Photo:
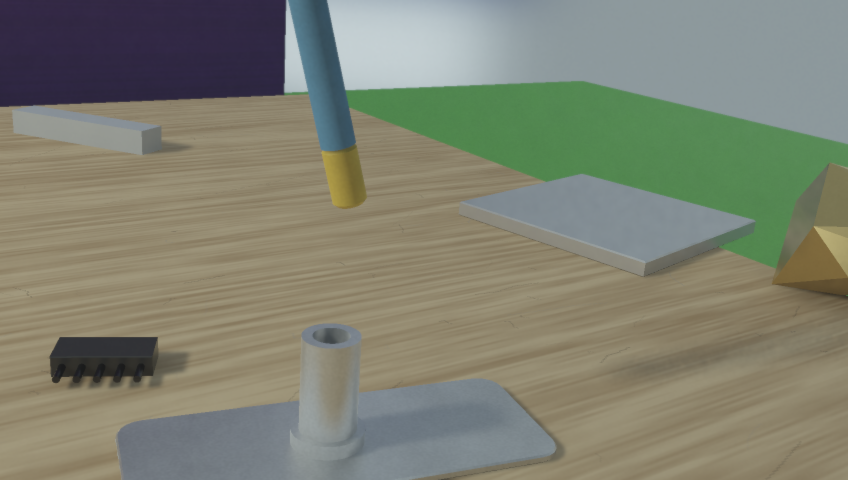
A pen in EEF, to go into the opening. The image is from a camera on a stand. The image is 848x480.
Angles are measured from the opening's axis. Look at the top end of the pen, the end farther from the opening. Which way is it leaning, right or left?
Left
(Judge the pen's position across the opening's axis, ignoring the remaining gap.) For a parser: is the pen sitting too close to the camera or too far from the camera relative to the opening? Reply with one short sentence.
It is too far from the camera.
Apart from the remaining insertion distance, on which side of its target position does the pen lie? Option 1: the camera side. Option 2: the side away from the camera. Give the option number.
2
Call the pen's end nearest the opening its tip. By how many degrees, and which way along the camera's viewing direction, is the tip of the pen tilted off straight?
3° away from the camera
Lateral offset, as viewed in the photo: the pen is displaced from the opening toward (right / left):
Right
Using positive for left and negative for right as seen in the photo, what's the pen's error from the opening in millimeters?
-3 mm
